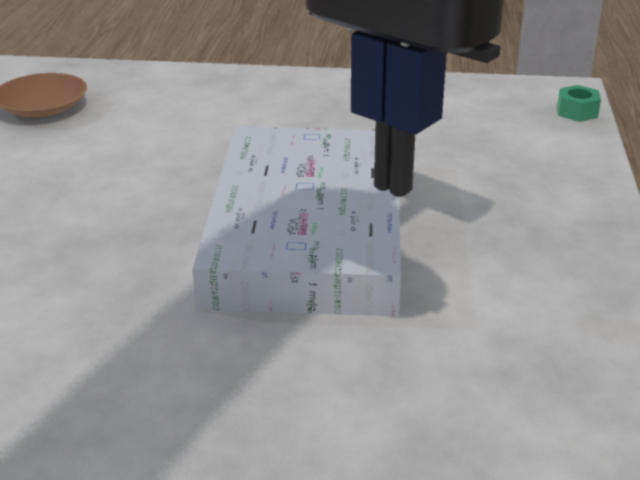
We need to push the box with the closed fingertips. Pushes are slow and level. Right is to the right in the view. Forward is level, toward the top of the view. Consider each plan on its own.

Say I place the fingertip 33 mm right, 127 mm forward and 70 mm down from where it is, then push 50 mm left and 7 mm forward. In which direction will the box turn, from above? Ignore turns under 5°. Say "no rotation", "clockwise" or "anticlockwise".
anticlockwise

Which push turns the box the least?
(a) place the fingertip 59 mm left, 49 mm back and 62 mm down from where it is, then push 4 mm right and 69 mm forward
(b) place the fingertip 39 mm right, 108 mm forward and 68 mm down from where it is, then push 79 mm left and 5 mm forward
(a)

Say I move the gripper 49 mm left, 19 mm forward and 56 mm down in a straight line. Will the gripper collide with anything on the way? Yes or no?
Yes

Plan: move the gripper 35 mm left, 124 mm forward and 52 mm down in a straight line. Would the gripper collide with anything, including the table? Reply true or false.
true

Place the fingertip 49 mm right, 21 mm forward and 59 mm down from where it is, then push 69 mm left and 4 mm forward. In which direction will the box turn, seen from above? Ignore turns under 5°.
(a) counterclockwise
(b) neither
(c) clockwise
c

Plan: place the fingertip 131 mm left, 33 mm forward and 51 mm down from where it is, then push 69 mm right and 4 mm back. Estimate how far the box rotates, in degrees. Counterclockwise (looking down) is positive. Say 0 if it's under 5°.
24
